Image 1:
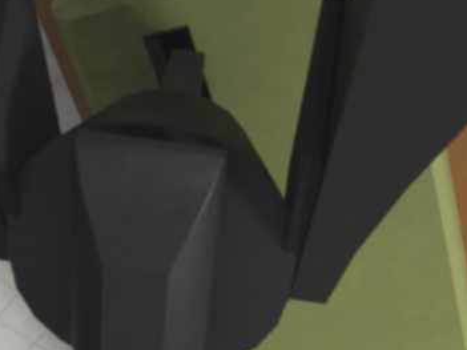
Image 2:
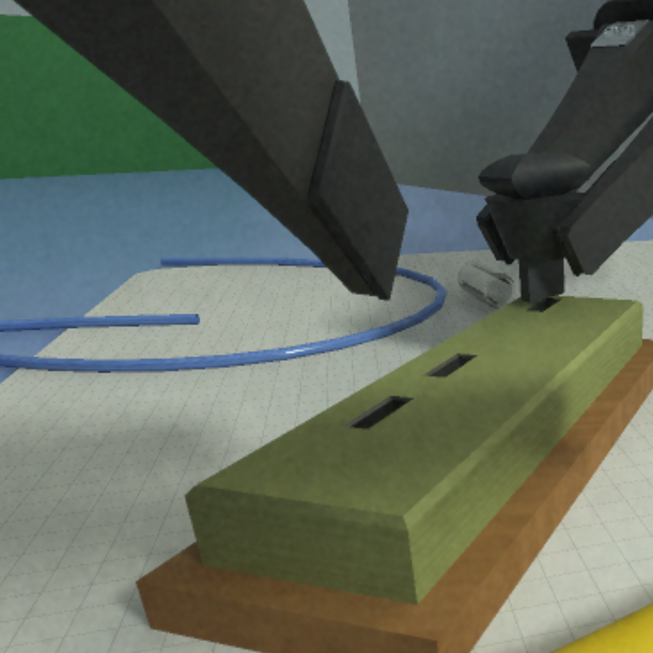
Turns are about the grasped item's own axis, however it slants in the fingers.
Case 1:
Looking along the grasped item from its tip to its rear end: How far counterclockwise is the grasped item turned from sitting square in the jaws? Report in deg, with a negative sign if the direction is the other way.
0
